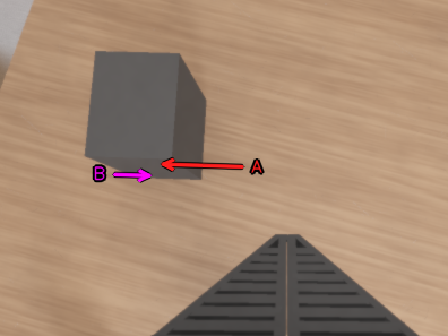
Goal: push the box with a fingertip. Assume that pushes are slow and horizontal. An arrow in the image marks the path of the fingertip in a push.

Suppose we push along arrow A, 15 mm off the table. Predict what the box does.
It slides, and turns clockwise by about 40° (seen from above).
